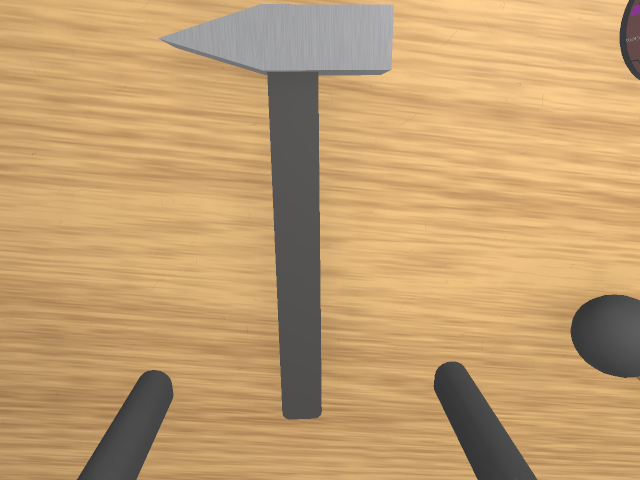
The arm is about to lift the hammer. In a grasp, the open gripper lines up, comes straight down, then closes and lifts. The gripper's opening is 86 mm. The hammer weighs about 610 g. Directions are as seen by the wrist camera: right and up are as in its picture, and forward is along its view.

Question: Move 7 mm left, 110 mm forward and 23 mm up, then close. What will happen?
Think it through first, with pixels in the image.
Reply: Open fingertips: [227, 281] and [371, 278]
Their height above the table: 14 mm
Way in: clear.
The fingers overlap it by 7 mm from their tips.
Width at the pads: 25 mm
Once gripped, the pads press on it head-on.
Weight: about 610 g
Center of mass: [299, 71], 116 mm horizontally from the middle of where it's gripped
That's more twist than the pads can resist.
Answer: It swings in the fingers, since they grip too far from its center of mass.

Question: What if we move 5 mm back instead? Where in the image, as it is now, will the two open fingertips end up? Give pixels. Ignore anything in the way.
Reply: [167, 393] and [437, 384]
